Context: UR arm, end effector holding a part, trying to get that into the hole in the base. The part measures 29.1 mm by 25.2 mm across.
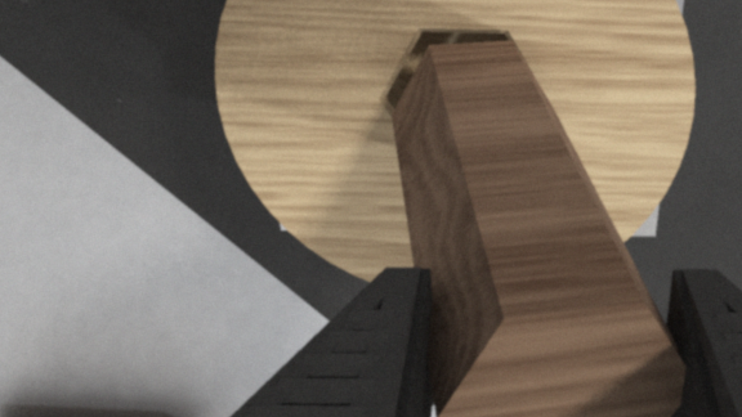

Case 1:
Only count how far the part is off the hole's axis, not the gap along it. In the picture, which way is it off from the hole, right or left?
right
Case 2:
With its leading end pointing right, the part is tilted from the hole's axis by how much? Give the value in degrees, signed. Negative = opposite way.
-11
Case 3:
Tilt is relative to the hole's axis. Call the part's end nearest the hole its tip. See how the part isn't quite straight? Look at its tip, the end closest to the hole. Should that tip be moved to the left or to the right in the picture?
Right
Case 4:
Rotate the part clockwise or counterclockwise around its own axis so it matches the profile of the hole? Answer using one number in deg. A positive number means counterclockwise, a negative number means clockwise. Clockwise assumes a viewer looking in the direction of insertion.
-1
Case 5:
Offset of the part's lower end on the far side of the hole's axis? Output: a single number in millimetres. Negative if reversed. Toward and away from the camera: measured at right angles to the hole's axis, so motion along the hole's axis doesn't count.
0
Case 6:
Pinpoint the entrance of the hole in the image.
(464, 100)
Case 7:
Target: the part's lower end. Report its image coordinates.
(472, 109)
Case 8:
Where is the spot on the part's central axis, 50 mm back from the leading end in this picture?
(525, 268)
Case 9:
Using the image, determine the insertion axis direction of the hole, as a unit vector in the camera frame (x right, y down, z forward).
[-0.01, -0.53, 0.85]
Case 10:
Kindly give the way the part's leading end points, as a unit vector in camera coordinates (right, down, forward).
[-0.20, -0.53, 0.82]
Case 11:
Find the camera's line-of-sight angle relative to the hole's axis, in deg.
24°
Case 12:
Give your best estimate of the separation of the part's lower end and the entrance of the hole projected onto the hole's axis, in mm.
4 mm
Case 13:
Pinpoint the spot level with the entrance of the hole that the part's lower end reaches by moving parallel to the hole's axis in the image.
(473, 99)
